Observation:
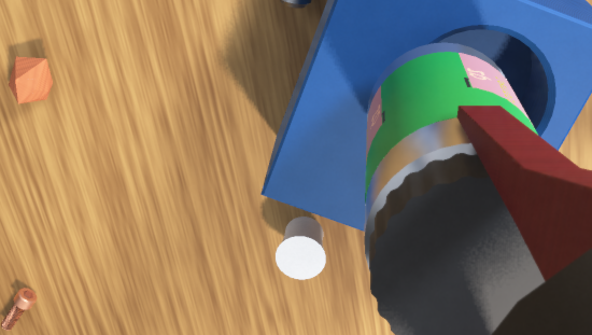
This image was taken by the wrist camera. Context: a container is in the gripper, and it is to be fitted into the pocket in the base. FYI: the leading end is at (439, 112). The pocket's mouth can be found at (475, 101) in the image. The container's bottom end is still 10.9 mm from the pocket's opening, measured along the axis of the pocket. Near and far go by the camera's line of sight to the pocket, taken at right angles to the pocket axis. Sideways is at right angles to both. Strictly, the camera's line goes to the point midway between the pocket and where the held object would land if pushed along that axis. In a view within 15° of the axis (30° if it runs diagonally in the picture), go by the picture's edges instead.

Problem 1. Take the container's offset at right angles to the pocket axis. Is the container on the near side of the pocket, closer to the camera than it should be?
Yes
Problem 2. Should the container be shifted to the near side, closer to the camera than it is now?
No
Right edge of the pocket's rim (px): (547, 80)
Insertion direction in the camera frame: [0.10, -0.47, 0.88]
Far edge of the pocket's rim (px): (492, 163)
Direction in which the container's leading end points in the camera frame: [0.11, -0.42, 0.90]
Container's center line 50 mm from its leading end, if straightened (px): (454, 182)
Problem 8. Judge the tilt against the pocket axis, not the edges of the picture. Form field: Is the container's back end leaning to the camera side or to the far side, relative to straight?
The back end leans 3.0° to the camera side.
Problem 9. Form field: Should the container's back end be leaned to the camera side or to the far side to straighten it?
The back end should be leaned 3.0° to the far side.
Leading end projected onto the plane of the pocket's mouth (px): (436, 100)
